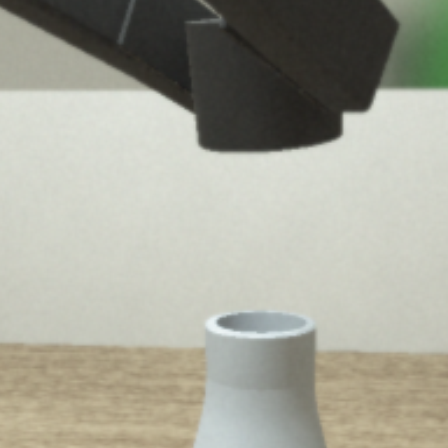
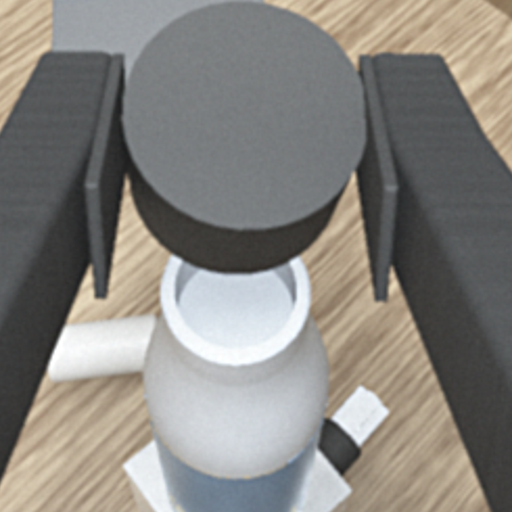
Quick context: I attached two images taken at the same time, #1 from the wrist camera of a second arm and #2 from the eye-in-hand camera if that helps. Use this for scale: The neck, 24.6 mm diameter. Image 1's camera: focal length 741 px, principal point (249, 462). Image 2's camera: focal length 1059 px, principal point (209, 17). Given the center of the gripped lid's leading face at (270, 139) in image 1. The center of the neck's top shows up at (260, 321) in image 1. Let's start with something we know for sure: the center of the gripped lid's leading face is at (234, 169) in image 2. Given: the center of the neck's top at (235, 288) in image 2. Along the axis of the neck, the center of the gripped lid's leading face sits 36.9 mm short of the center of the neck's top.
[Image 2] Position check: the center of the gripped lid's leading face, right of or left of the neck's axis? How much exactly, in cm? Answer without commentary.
0.00 cm
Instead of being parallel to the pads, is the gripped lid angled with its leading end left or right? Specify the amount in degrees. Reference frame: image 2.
Left, 4°
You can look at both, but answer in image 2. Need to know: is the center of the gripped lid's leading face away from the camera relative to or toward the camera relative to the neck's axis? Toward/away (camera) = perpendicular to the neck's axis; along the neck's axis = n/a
Away
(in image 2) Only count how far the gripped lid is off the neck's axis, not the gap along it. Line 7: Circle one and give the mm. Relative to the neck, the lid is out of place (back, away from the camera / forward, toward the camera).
Back, away from the camera, 2.1 mm
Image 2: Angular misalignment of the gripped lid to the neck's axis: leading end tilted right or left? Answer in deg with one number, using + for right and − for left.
-4
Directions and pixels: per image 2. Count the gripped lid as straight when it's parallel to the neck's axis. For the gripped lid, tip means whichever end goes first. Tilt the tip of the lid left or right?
Right
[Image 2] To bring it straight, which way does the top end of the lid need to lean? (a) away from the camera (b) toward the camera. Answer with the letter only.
a
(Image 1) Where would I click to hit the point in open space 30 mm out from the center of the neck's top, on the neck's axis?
(261, 176)
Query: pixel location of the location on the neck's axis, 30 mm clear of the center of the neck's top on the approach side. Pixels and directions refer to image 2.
(235, 205)
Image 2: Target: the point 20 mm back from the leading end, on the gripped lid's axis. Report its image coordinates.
(245, 113)
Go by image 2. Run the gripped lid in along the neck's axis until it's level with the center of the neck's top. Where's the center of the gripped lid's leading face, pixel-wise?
(235, 276)
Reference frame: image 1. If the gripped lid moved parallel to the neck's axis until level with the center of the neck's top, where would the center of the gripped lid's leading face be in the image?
(268, 320)
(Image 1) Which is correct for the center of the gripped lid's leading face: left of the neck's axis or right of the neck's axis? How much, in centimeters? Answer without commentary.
Right, 0.16 cm
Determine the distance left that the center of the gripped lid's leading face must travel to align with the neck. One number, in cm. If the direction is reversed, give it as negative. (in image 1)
+0.16
